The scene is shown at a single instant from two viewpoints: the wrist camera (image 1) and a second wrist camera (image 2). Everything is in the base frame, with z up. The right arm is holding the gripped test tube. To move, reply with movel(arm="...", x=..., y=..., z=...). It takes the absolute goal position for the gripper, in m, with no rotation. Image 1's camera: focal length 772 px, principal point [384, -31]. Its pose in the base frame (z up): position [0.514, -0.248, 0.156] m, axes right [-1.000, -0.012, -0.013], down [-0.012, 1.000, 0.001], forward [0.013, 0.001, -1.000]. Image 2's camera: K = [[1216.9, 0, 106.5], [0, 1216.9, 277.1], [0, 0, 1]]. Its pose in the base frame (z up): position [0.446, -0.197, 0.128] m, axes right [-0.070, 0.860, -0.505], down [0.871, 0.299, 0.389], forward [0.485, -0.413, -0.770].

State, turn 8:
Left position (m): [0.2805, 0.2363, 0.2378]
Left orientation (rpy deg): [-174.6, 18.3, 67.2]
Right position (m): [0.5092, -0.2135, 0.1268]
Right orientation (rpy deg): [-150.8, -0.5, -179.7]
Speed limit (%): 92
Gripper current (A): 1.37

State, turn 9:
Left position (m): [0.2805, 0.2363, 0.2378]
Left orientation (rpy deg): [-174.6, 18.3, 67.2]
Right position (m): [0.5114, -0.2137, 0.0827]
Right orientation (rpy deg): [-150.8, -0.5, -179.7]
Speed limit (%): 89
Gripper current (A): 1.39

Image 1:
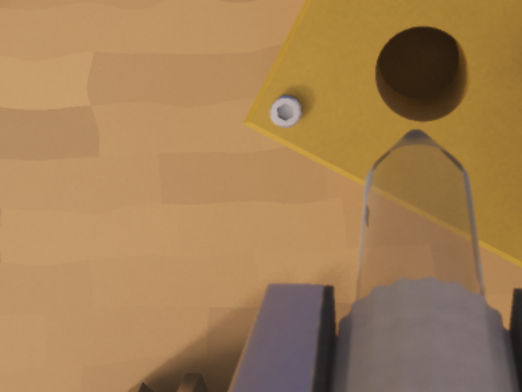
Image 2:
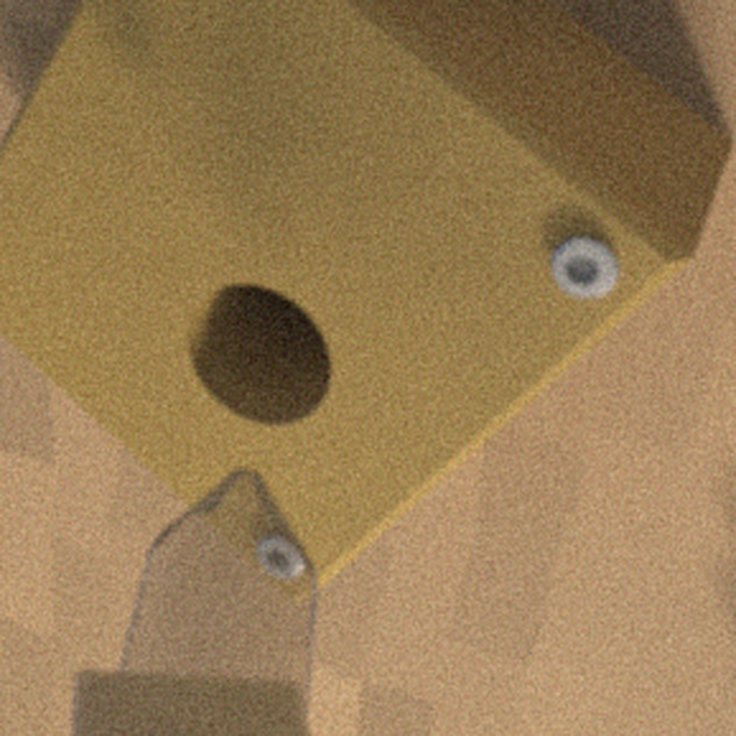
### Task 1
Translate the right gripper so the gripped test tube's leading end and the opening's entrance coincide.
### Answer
movel(arm="right", x=0.5099, y=-0.2206, z=0.0656)
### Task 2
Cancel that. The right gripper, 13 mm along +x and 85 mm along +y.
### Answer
movel(arm="right", x=0.5244, y=-0.1287, z=0.0827)
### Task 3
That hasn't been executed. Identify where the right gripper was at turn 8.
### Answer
[0.5092, -0.2135, 0.1268]
